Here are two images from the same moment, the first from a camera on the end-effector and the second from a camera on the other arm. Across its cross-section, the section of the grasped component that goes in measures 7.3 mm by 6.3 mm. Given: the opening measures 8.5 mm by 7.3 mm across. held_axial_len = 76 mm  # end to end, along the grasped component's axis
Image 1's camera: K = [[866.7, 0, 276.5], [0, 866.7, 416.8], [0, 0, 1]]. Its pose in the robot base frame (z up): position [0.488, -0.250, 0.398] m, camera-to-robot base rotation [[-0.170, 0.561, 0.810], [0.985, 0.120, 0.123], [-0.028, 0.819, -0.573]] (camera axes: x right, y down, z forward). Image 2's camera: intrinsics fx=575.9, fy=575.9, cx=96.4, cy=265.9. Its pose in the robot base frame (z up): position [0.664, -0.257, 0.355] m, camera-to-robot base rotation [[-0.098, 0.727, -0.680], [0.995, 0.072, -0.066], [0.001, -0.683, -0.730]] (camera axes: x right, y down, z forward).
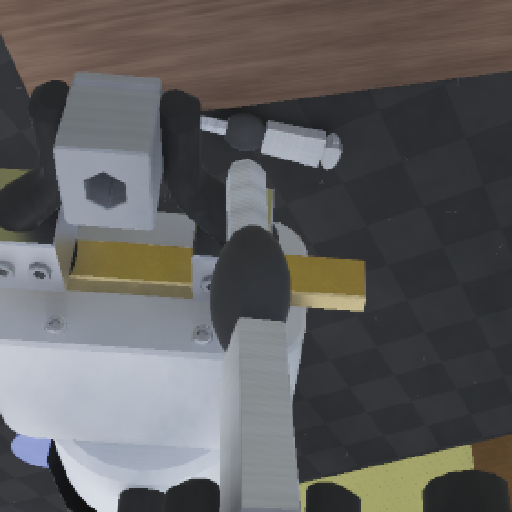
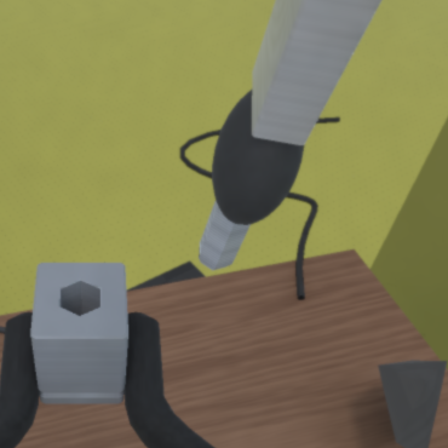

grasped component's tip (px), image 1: x=245, y=169
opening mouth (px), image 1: x=105, y=191
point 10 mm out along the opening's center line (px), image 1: x=97, y=229
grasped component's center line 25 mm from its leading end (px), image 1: x=249, y=287
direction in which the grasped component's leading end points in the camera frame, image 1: [-0.04, -0.89, 0.46]
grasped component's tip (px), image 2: x=213, y=259
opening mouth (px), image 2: x=80, y=297
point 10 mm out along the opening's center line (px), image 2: x=79, y=258
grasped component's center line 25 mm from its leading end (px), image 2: x=253, y=163
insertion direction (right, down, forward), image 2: [0.00, 0.68, 0.73]
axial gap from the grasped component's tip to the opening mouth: 1.2 mm
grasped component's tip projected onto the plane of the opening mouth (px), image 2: x=212, y=263
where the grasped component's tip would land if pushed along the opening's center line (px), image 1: x=245, y=164
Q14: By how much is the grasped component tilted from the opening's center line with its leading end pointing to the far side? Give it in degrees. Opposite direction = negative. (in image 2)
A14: +7
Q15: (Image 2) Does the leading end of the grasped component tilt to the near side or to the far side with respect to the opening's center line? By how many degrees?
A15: 7 degrees to the far side
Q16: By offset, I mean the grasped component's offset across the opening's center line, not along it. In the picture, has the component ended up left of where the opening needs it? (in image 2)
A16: No
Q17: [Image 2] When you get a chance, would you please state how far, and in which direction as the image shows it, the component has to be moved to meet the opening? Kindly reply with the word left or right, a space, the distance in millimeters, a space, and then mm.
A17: left 23.8 mm
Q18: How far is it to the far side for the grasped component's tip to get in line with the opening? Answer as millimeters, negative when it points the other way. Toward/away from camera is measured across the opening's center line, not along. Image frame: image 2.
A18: -11.6
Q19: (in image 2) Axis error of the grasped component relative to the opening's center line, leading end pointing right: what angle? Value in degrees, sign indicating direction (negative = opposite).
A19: -6
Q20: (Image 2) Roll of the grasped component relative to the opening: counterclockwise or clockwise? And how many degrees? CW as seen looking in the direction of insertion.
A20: 9 degrees clockwise
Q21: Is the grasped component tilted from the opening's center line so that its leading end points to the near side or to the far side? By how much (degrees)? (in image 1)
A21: 7 degrees to the near side
